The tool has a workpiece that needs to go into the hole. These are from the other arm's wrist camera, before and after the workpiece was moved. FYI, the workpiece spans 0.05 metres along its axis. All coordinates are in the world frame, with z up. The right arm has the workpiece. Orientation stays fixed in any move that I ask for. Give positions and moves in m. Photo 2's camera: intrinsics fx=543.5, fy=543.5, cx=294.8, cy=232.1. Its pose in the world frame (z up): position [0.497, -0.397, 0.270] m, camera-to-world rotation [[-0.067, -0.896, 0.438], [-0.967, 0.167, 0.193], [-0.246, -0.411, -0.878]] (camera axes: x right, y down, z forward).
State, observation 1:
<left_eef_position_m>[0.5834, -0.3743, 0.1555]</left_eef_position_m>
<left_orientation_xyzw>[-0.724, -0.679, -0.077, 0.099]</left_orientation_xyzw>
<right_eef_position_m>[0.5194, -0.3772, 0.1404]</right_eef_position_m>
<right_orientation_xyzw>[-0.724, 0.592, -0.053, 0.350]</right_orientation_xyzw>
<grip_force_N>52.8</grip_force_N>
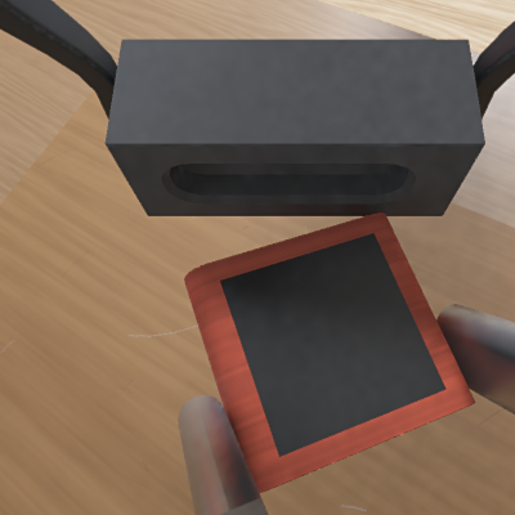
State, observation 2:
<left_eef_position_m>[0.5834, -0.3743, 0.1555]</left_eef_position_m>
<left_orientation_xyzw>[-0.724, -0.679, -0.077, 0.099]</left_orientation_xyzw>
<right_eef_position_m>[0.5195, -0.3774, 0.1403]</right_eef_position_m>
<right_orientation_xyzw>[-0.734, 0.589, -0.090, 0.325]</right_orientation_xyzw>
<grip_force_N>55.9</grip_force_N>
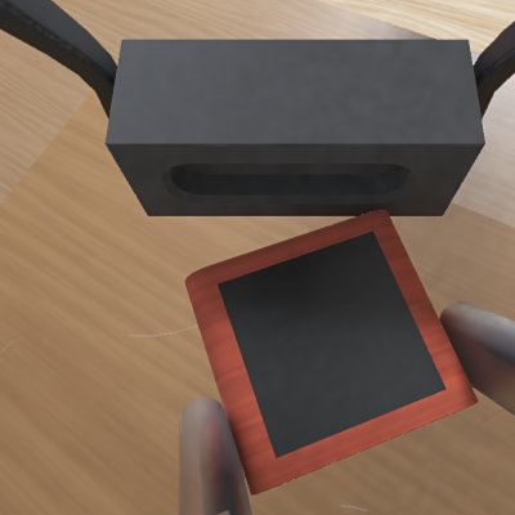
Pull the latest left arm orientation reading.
[-0.724, -0.679, -0.077, 0.099]
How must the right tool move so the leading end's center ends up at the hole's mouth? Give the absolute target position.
[0.5304, -0.3814, 0.1531]
